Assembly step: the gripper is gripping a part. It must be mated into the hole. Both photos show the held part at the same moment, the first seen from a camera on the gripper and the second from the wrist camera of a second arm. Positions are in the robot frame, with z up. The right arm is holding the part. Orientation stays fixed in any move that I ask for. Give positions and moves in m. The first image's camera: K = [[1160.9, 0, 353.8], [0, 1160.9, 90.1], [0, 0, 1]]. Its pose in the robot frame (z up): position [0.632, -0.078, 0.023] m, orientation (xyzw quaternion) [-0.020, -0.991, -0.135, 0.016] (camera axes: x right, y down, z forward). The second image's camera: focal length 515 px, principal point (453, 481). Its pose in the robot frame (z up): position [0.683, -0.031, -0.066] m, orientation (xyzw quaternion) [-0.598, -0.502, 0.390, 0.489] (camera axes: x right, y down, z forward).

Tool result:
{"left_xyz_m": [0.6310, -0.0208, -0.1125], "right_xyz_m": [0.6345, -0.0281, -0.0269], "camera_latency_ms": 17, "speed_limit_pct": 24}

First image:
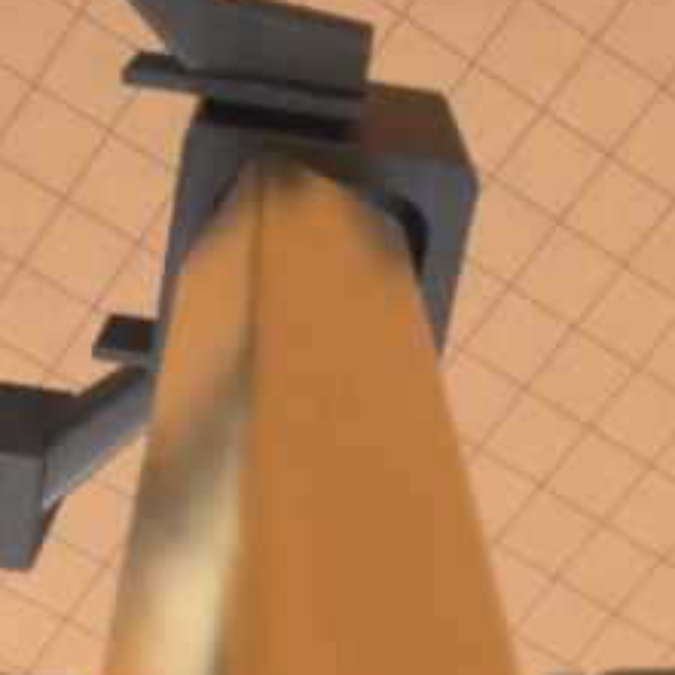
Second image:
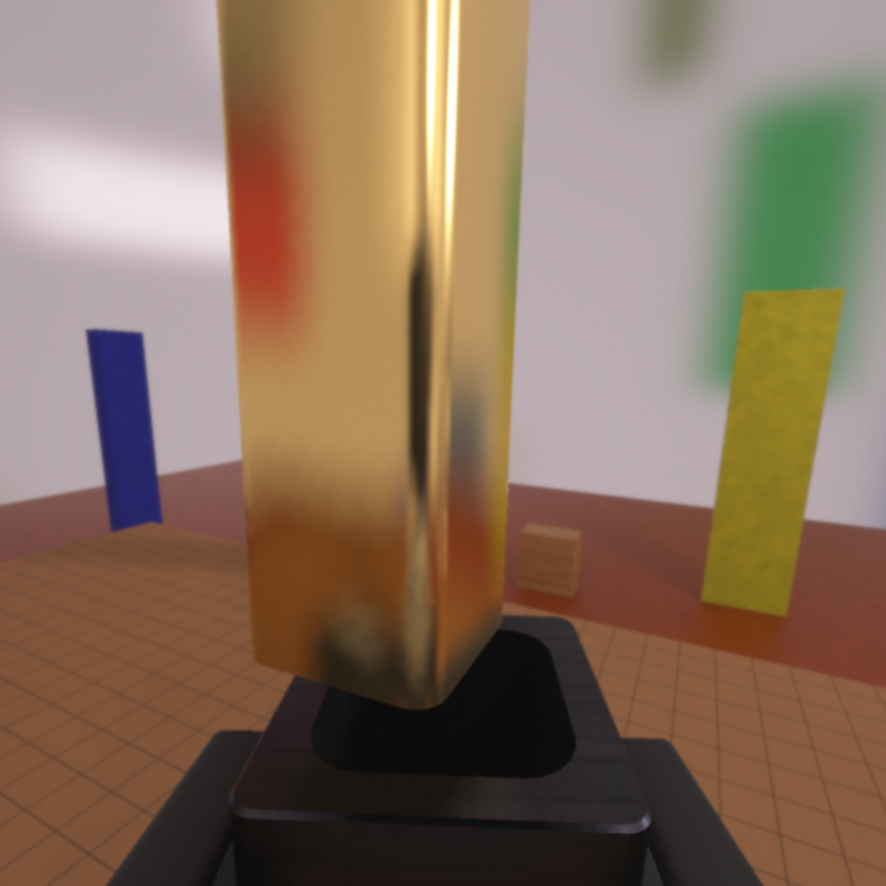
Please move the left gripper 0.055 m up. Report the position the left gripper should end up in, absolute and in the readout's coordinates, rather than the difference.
[0.6310, -0.0208, -0.0575]
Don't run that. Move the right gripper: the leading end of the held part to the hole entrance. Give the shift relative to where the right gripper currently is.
[-0.0017, 0.0064, -0.0075]
